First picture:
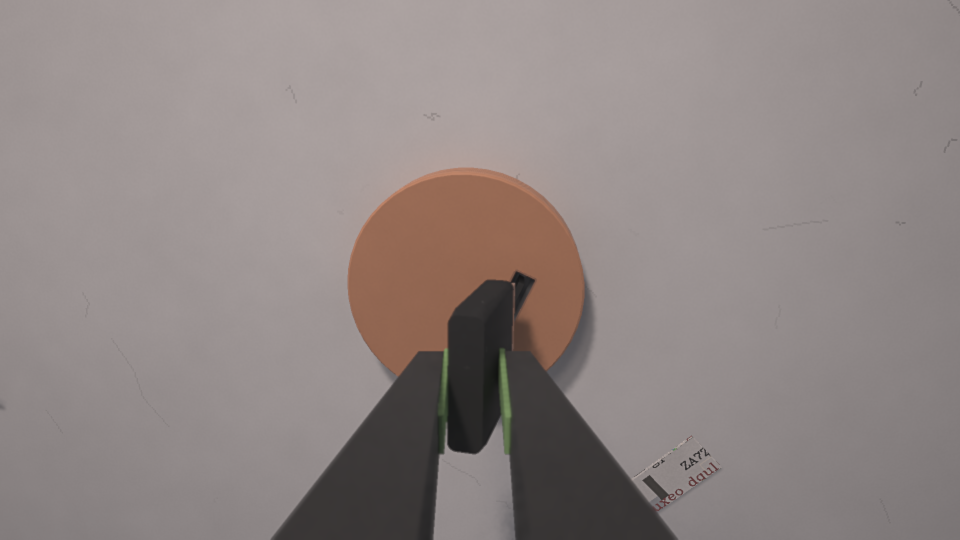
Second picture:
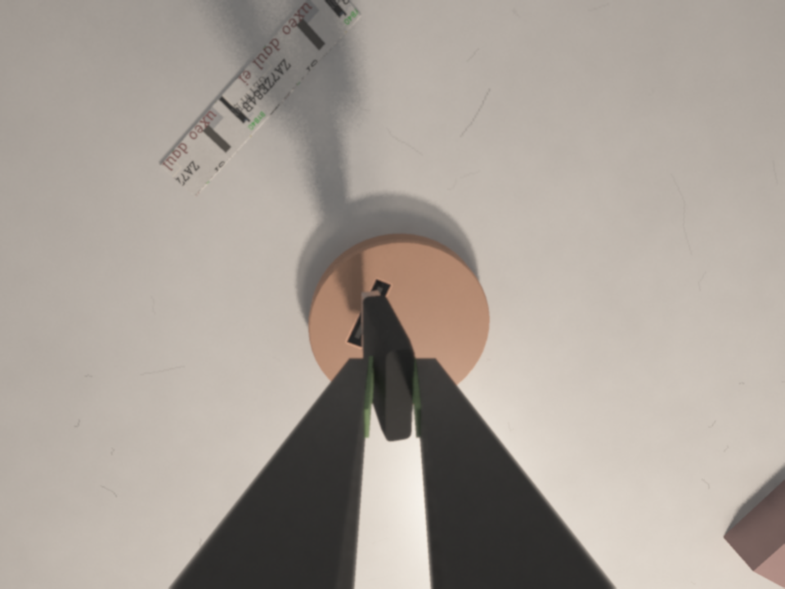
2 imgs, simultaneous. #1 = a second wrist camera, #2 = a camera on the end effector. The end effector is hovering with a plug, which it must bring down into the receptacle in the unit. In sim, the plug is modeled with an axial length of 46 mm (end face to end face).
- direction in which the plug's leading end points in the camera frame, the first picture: [0.24, -0.19, 0.95]
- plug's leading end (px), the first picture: (503,331)
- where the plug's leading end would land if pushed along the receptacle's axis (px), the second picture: (368,313)
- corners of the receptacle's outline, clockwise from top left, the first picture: (516,270), (535,279), (494,359), (475,351)
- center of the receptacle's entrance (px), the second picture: (368,313)
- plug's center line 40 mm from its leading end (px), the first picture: (471,377)
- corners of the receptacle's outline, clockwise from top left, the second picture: (376,278), (391,284), (361,347), (346,342)
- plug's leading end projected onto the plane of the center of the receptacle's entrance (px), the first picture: (505,316)

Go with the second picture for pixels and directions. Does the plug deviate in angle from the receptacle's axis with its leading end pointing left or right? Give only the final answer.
left

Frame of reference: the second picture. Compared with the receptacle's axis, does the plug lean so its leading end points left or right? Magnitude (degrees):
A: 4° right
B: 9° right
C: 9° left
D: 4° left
C
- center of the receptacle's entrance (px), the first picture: (504,316)
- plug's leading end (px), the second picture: (369,326)
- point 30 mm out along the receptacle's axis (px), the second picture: (372,346)

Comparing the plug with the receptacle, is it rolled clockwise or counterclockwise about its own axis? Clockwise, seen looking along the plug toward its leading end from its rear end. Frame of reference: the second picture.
counterclockwise

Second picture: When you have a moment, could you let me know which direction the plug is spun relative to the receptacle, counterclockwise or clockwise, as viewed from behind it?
Counterclockwise

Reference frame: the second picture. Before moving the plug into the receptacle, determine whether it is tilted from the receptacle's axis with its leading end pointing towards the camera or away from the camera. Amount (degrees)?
towards, 5°

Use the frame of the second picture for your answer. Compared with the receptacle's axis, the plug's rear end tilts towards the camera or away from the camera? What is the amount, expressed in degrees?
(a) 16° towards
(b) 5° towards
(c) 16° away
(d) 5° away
d
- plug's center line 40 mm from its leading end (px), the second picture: (394,386)
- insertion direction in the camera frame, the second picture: [-0.09, -0.35, 0.93]
